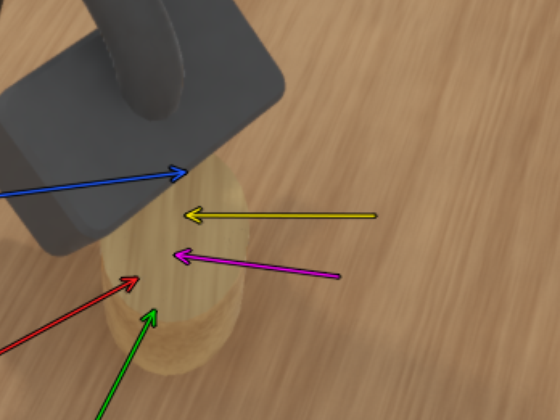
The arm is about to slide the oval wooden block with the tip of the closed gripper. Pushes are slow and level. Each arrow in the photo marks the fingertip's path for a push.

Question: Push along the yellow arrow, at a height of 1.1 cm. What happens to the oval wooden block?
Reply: It slides, and turns counterclockwise by about 35° (seen from above).

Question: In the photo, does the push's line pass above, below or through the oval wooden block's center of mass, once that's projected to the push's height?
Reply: Above it

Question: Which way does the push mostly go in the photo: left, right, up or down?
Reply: left

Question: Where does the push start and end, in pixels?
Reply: From (374, 215) to (187, 215)
